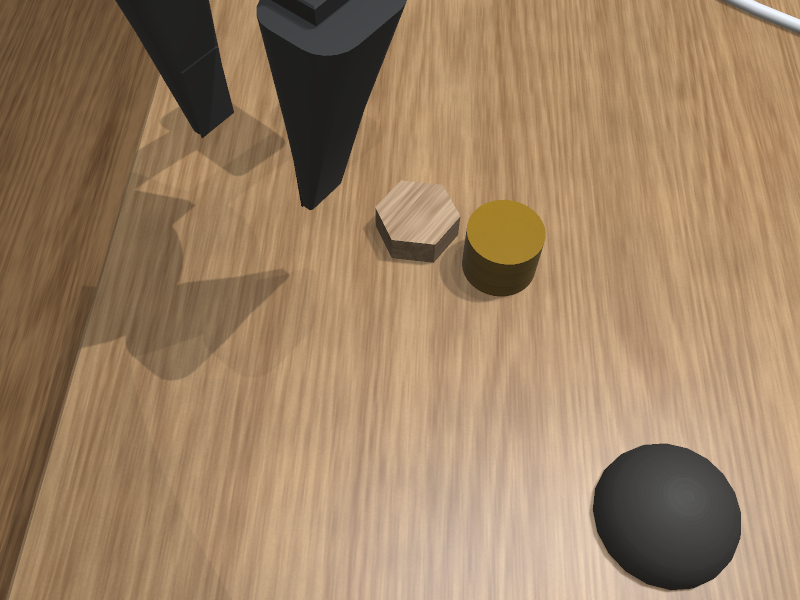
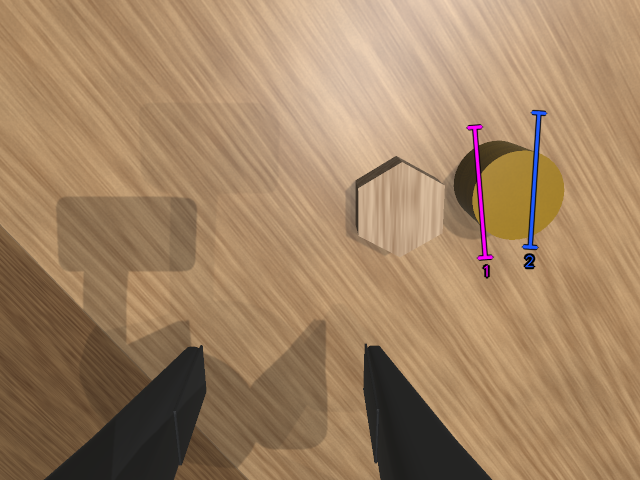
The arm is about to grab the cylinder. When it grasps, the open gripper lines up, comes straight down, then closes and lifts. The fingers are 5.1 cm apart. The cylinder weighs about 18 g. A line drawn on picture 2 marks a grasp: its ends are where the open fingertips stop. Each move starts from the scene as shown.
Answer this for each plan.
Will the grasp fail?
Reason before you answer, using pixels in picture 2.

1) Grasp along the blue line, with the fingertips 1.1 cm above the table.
Open fingertips: (538, 112) and (530, 247)
Way in: clear.
The fingers overlap it by 1.5 cm from their tips.
Width at the pads: 3.0 cm
Once gripped, the pads press on it about 10° from head-on.
Weight: about 18 g
Center of mass: (505, 188), 1.0 cm horizontally from the middle of where it's gripped
The pads can hold that.
Answer: No.

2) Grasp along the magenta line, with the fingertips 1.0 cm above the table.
Open fingertips: (474, 127) and (485, 257)
Way in: clear.
The fingers overlap it by 1.5 cm from their tips.
Width at the pads: 3.1 cm
Once gripped, the pads press on it head-on.
Weight: about 18 g
Center of mass: (505, 188), 0.9 cm horizontally from the middle of where it's gripped
The pads can hold that.
Answer: No.
